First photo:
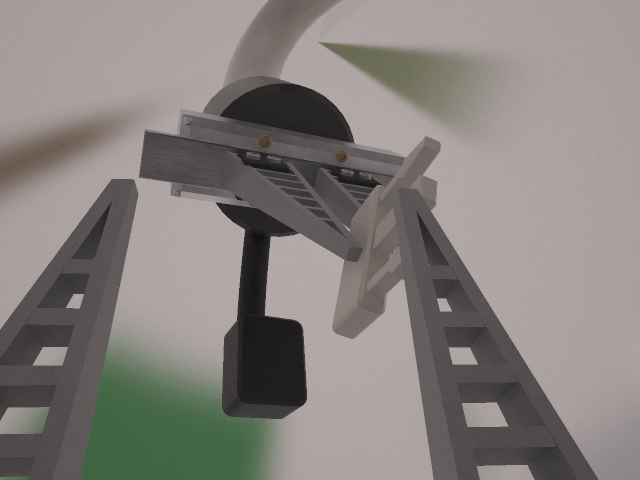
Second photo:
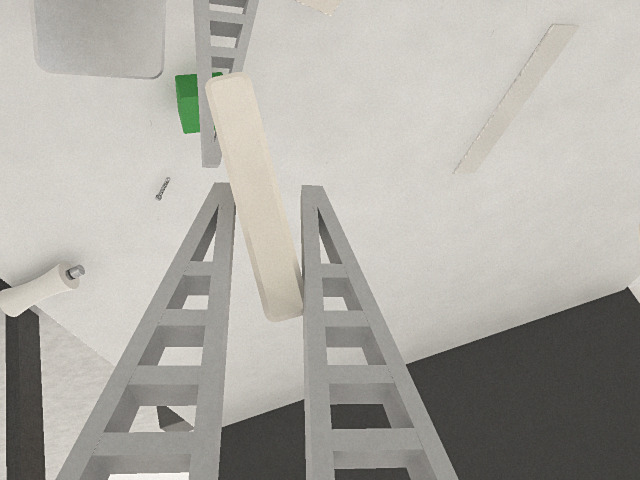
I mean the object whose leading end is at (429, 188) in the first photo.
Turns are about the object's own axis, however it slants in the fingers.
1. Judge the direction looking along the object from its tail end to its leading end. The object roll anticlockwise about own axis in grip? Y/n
yes
